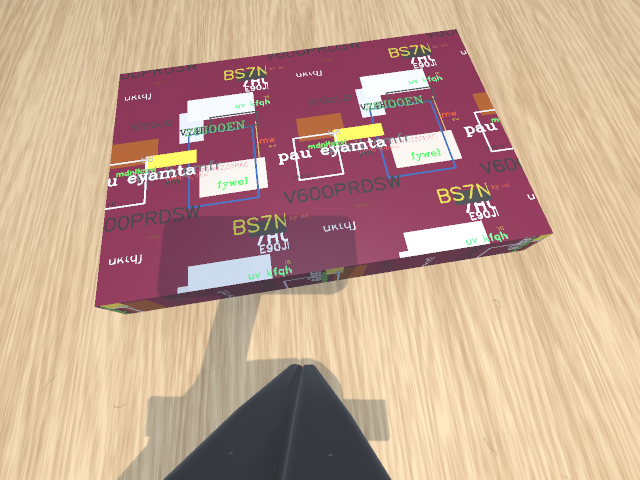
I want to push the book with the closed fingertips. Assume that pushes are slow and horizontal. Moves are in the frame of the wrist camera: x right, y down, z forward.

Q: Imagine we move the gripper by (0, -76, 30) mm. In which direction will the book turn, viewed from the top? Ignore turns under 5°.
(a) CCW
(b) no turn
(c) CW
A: b
